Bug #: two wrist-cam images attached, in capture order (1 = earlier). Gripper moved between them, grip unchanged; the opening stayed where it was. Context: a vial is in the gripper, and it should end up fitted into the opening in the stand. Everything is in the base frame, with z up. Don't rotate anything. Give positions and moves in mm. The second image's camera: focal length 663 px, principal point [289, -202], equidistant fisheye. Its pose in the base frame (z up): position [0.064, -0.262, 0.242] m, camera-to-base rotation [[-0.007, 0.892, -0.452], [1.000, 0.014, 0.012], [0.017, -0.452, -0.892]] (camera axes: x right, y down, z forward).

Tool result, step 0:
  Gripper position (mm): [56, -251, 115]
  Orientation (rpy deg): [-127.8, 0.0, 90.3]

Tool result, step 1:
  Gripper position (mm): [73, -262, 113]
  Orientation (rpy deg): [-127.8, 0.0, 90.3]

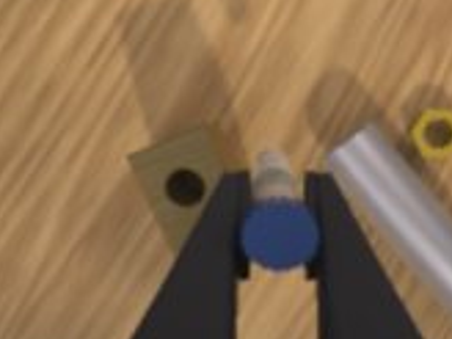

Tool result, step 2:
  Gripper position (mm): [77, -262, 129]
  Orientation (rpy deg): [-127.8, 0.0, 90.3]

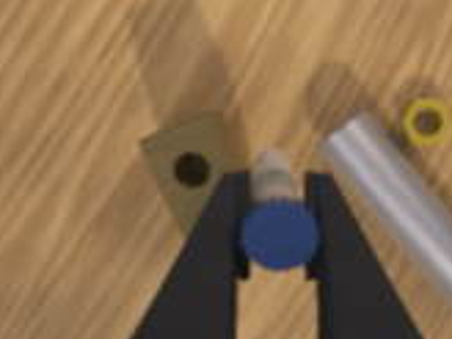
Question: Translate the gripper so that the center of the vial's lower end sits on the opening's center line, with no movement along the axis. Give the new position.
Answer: [82, -285, 129]

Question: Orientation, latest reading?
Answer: [-127.8, 0.0, 90.3]

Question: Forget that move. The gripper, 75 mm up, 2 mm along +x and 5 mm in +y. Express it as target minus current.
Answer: [2, 5, 75]

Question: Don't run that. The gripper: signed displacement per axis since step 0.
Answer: [21, -11, 14]
